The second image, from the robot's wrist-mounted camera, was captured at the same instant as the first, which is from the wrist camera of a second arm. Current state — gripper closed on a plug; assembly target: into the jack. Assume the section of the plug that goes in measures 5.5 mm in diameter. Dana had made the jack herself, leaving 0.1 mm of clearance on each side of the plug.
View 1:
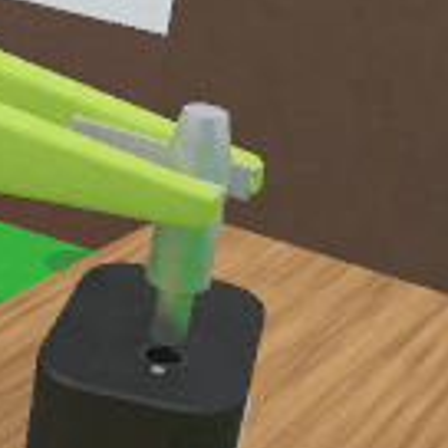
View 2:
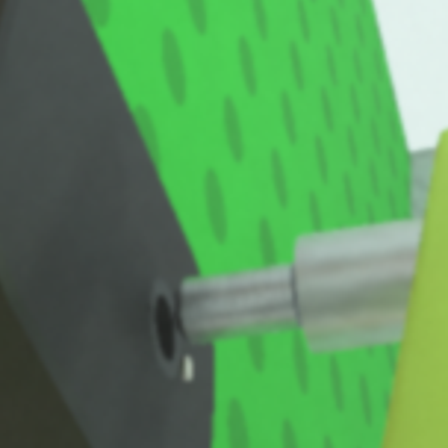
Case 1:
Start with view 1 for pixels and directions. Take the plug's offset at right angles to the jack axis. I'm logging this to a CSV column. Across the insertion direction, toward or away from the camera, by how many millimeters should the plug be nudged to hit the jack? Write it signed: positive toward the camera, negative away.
1.4
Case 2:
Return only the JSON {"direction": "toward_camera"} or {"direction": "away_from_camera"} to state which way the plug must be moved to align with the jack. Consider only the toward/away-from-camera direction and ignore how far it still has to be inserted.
{"direction": "toward_camera"}
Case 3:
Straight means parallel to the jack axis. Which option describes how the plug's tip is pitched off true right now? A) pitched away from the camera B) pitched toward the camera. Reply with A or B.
A
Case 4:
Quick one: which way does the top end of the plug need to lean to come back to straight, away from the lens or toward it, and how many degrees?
Away from the lens, 2°
